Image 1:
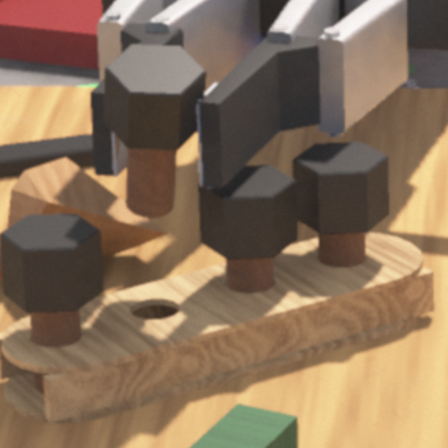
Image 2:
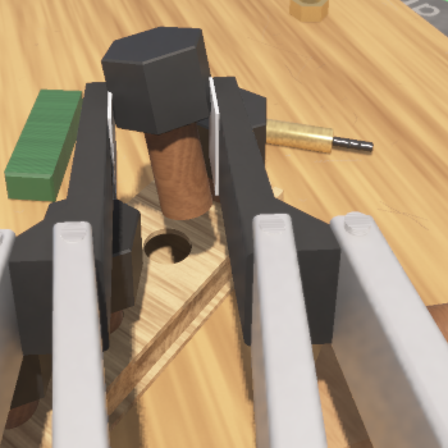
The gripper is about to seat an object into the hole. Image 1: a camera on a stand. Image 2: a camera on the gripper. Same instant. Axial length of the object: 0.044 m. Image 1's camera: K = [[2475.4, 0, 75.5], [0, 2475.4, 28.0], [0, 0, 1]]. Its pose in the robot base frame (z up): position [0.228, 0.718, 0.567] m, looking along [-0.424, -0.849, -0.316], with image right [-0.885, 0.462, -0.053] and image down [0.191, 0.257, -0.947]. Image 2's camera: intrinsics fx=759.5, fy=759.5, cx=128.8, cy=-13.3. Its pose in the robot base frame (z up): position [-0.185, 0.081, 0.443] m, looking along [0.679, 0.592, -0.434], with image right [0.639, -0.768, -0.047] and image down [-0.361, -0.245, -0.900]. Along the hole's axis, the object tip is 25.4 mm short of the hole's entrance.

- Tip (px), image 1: (149, 203)
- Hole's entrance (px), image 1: (155, 309)
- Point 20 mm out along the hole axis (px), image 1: (151, 240)
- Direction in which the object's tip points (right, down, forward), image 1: [-0.02, 0.84, 0.55]
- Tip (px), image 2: (186, 205)
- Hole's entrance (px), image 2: (167, 245)
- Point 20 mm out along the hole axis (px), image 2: (165, 190)
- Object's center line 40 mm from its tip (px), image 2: (155, 58)
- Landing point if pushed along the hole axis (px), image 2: (188, 278)
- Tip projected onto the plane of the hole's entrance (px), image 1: (153, 288)
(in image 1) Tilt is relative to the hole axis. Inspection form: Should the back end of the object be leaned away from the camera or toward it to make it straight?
The back end should be leaned 15° away from the camera.
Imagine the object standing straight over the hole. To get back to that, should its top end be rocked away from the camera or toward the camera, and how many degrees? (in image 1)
Away from the camera, 15 degrees.
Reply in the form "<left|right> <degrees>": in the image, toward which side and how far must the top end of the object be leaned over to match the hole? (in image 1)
left 4
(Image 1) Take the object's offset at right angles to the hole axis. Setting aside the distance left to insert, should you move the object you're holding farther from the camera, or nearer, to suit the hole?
Nearer
